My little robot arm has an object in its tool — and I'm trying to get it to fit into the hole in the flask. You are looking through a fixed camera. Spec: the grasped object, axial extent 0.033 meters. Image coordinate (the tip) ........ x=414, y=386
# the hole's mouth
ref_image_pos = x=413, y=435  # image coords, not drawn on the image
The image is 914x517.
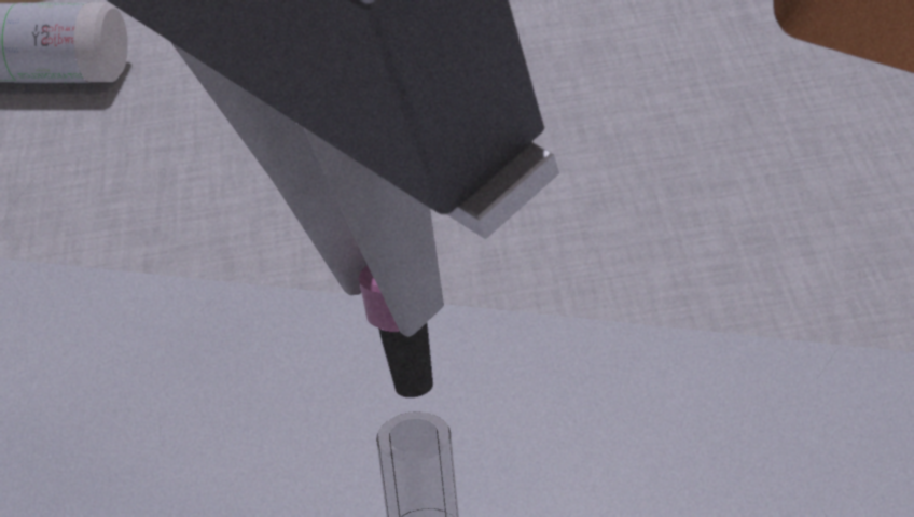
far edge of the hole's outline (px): x=411, y=419
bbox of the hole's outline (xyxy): [388, 418, 438, 452]
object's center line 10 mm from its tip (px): x=407, y=352
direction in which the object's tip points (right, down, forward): [0.14, 0.85, 0.51]
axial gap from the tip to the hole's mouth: 14 mm
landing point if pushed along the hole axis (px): x=419, y=431
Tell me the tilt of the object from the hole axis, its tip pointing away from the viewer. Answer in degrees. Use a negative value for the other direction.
-5
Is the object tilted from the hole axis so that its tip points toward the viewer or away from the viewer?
toward
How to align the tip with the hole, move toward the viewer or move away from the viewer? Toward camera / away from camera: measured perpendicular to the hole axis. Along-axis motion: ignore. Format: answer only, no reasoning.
toward
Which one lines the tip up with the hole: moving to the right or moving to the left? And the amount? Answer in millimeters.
left, 2 mm
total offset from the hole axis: 2 mm
